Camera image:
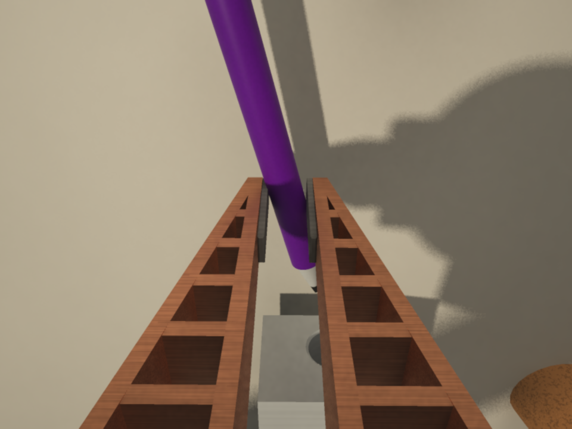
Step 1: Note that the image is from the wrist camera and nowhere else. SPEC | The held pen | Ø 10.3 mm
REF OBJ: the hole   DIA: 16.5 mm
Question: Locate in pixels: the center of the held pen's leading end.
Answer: (315, 291)

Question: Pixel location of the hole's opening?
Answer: (331, 347)

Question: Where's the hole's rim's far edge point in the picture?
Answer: (332, 329)

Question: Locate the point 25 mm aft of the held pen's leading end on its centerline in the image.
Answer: (300, 239)

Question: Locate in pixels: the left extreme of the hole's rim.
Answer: (308, 345)

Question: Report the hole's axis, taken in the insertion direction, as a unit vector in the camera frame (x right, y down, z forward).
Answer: [0.00, 0.84, 0.55]

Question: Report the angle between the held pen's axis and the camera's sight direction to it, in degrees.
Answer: 43.8

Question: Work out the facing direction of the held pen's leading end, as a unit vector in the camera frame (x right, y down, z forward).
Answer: [0.24, 0.77, 0.59]

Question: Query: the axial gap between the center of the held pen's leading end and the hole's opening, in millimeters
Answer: 15.4

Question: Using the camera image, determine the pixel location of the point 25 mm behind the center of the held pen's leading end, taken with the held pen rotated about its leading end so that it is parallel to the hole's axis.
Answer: (318, 234)

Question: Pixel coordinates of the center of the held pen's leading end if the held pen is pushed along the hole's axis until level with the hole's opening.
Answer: (314, 322)

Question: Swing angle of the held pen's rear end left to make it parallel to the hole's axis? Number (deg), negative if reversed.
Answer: -13.5

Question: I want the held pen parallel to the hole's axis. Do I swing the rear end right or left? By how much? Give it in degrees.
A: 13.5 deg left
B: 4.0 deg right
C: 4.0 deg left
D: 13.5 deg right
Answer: D

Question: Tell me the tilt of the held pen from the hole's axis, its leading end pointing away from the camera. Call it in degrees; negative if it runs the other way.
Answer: +5.9

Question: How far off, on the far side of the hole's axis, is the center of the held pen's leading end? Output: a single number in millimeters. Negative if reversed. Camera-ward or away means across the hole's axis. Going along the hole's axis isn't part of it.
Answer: +11.2
